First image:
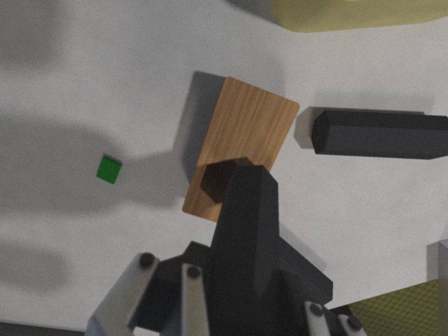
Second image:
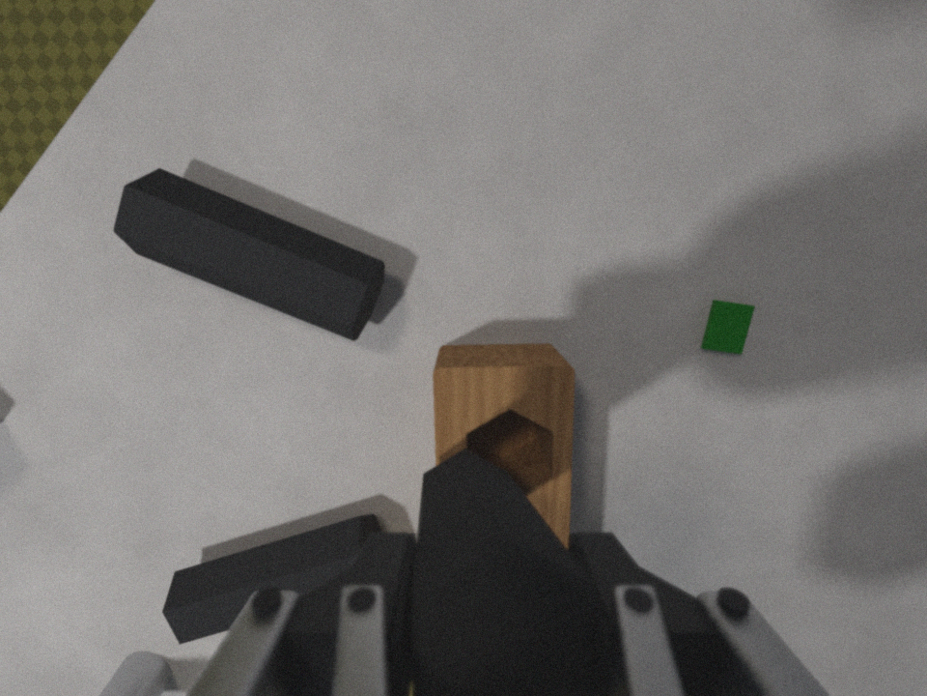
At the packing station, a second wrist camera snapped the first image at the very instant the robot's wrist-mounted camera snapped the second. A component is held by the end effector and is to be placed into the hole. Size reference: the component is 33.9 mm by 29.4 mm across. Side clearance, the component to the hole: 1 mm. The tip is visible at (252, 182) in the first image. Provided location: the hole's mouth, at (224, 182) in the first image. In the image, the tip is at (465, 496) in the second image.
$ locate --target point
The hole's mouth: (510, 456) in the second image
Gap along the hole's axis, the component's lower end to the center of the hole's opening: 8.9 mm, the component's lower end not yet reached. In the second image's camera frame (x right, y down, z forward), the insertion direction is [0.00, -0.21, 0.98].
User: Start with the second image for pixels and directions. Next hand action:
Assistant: Swing the component's back end 6 deg left and 15 deg away from the camera, pivoting on its tip. Shift the component 0.0174 m right and 0.0089 m towards the camera. Then guide it straight in.
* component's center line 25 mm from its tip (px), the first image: (248, 209)
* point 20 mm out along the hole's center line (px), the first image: (223, 195)
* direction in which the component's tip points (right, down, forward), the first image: [0.18, -0.55, 0.81]
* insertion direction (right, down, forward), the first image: [0.03, -0.35, 0.93]
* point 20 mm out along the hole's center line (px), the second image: (516, 484)
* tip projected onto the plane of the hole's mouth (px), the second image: (465, 483)
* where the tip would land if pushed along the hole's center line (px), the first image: (251, 177)
